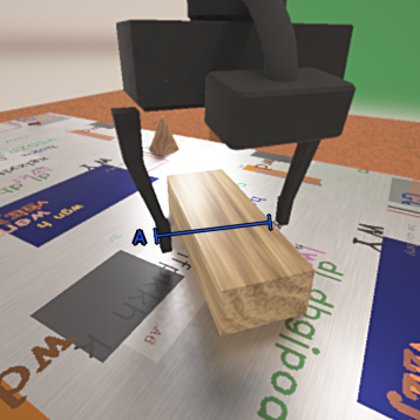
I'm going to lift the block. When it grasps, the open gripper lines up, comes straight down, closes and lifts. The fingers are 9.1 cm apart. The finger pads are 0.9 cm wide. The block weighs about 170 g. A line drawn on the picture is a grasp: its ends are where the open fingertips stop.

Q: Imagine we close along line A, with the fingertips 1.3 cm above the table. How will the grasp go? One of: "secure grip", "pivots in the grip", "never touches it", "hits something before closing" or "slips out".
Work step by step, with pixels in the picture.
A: Open fingertips: (156, 236) and (269, 222)
Way in: clear.
The fingers overlap it by 2.0 cm from their tips.
Width at the pads: 5.5 cm
Once gripped, the pads press on it about 5° from head-on.
Weight: about 170 g
Center of mass: (221, 229), 0.7 cm horizontally from the middle of where it's gripped
The pads can hold that.
Answer: secure grip
